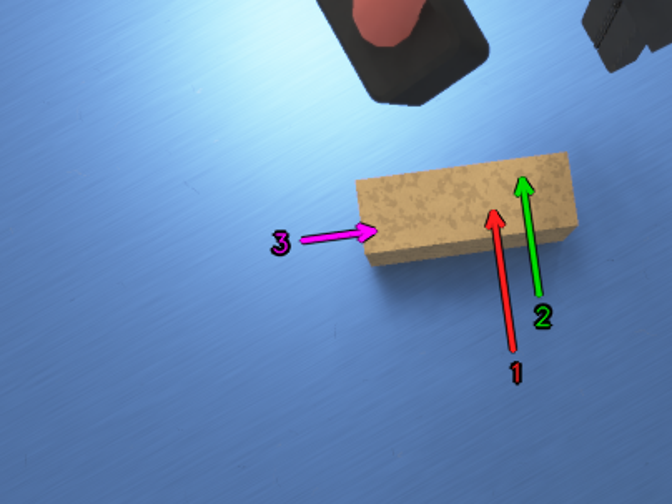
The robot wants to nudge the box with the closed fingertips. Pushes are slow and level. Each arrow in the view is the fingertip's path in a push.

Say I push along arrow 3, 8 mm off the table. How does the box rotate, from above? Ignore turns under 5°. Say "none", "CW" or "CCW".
none

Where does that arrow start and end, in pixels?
From (302, 240) to (373, 231)
